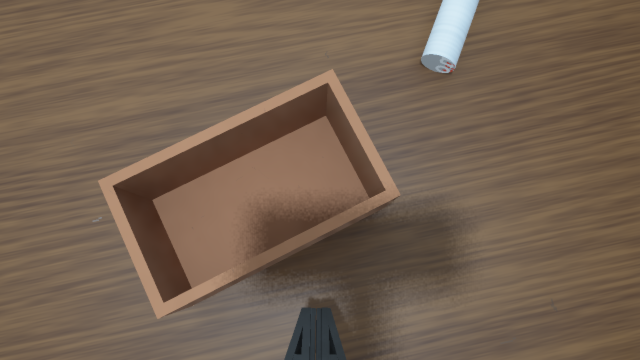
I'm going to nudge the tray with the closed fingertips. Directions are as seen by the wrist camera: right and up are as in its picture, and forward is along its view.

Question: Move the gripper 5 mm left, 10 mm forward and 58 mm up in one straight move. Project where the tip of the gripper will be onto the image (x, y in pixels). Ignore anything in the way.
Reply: (304, 160)

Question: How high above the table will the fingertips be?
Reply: 35 mm

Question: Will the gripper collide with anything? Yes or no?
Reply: Yes

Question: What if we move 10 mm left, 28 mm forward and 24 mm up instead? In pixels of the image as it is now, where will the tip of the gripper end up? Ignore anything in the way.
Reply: (292, 243)
